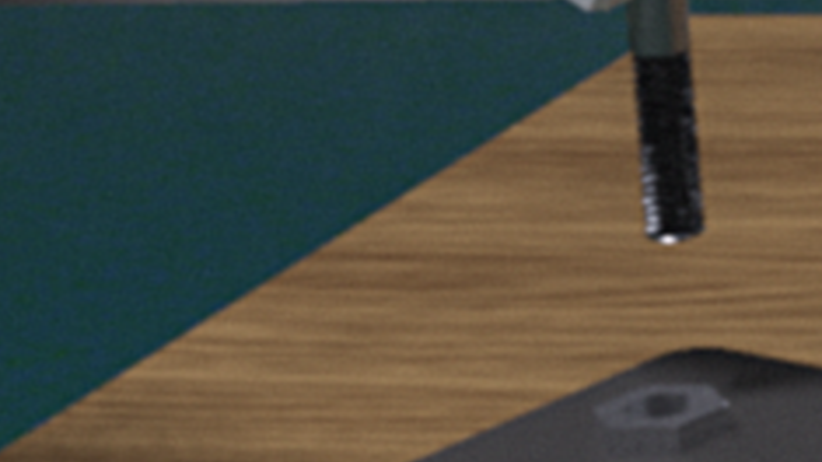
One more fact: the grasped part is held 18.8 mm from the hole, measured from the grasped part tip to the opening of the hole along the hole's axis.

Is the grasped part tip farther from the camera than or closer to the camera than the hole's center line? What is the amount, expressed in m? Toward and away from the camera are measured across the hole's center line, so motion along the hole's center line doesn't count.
Farther, 0.010 m

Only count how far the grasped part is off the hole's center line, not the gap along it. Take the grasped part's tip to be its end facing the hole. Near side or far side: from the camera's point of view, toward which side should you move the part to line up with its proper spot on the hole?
Near side

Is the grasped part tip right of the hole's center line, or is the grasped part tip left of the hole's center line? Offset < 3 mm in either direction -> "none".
Right

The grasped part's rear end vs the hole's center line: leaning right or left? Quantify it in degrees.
Right, 1 deg

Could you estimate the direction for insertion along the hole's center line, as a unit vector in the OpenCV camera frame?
[0.09, 0.99, 0.13]

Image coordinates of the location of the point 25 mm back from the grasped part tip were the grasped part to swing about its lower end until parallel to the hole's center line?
[655, 41]

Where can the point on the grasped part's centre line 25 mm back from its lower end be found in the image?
[659, 41]

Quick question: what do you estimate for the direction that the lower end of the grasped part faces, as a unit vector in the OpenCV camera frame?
[0.07, 0.99, 0.13]

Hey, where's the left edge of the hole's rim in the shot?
[623, 410]

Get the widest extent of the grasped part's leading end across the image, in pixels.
61 px

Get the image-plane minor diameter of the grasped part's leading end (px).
17 px

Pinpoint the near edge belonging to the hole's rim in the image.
[660, 417]

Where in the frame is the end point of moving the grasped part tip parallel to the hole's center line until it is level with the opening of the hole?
[690, 376]

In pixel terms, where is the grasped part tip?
[675, 233]

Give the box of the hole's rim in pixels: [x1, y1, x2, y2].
[624, 393, 695, 418]

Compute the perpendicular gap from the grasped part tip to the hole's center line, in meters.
0.011 m
